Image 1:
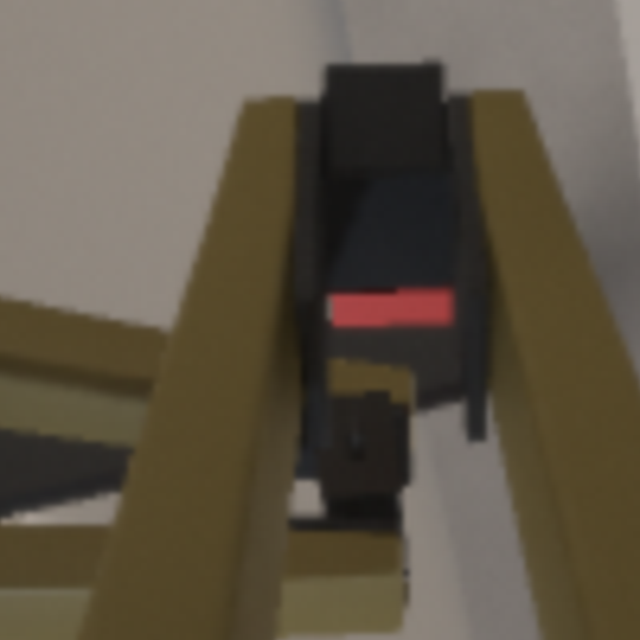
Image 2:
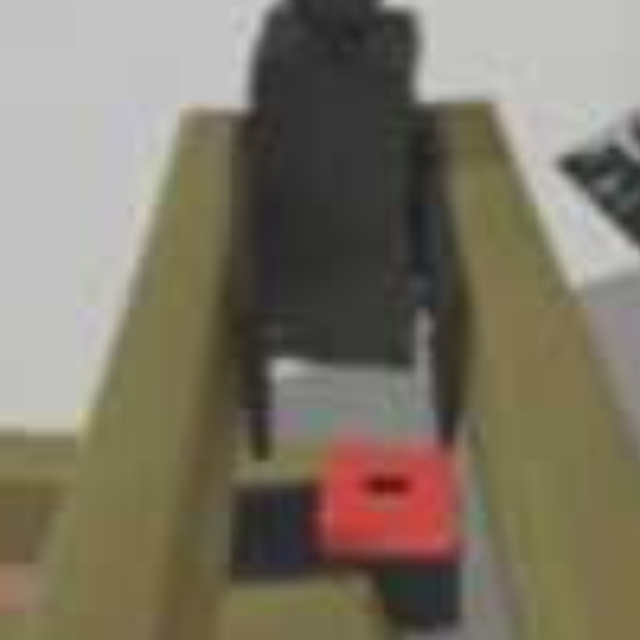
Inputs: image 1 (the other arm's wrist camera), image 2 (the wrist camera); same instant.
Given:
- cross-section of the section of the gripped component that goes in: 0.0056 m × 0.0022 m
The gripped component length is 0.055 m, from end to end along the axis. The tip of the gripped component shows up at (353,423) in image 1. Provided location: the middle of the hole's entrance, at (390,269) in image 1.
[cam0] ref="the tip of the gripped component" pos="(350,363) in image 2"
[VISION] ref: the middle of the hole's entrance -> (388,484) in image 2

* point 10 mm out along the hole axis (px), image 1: (392,324)
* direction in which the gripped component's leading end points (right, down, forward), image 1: [0.01, -0.74, -0.67]
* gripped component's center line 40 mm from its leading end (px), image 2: (335,49)
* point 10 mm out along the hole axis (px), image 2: (382,431)
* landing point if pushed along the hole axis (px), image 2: (369,519)
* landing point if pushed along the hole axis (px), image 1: (341,285)

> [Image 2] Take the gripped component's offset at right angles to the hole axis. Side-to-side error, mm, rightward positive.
-2.7 mm

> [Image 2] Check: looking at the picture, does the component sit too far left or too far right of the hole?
Too far left

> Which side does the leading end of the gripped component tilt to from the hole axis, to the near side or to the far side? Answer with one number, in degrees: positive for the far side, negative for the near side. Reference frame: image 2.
0

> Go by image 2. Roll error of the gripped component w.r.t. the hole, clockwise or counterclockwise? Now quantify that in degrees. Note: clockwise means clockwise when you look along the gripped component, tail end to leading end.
Unclear from this view: somewhere between 8° clockwise and 25° counterclockwise. I'd look again from closer, or from another side.

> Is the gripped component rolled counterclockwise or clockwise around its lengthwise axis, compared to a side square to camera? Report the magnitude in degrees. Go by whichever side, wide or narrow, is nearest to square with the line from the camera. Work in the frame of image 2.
Unclear from this view: probably between 19° clockwise and 23° counterclockwise. A closer look or another angle would help.

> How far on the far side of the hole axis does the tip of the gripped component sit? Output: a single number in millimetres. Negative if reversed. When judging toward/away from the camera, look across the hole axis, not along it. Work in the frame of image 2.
-5.0

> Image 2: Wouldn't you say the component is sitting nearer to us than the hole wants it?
Yes

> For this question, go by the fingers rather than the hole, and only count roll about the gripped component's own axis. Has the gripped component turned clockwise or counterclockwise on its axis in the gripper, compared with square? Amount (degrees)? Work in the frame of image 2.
Hard to tell from this view: probably between 38° clockwise and 5° clockwise. I'd look again from closer, or from another side.

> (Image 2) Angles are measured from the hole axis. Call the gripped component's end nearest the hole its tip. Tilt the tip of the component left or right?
Right
